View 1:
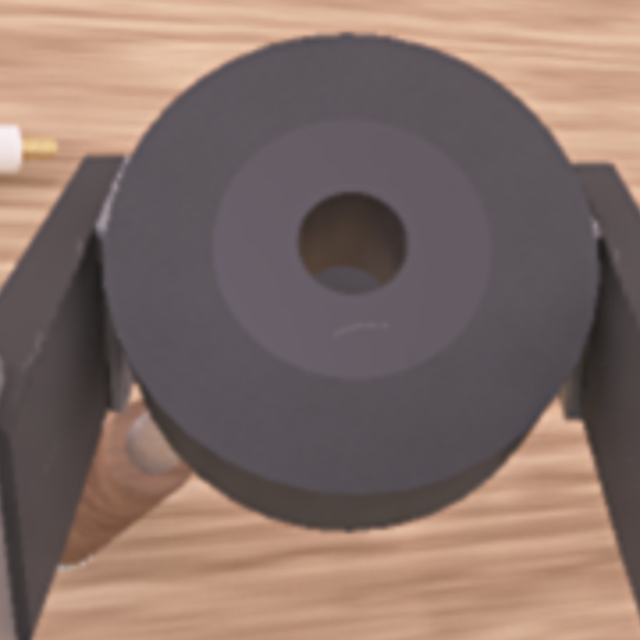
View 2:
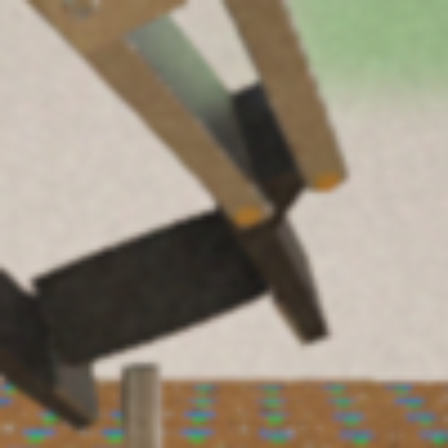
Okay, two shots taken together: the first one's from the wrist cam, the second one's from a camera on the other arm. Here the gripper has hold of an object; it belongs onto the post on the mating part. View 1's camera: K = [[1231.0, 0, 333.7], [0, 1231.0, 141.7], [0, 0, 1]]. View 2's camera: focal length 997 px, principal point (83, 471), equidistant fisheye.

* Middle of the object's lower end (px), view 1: (343, 311)
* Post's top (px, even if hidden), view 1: (266, 339)
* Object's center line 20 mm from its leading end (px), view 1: (352, 245)
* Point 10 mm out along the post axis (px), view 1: (295, 311)
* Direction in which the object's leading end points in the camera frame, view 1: [-0.04, 0.46, 0.89]
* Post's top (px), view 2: (140, 366)
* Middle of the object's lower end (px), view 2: (169, 327)
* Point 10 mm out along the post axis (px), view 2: (139, 321)
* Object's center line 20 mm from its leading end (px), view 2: (137, 242)
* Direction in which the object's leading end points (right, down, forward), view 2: [0.36, 0.92, 0.17]
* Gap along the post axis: 8.5 mm
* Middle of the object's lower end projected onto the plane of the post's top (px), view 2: (170, 366)
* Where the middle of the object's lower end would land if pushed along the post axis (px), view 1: (317, 334)
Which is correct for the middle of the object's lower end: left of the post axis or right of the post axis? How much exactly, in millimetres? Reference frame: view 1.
Right, 6.5 mm
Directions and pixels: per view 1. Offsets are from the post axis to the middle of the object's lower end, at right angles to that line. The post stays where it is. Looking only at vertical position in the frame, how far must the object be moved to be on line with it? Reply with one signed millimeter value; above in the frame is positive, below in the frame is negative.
-1.4 mm
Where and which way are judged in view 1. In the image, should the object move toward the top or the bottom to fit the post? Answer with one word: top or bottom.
bottom
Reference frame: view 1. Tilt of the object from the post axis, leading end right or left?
Right
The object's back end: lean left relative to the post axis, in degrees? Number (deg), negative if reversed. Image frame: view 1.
20
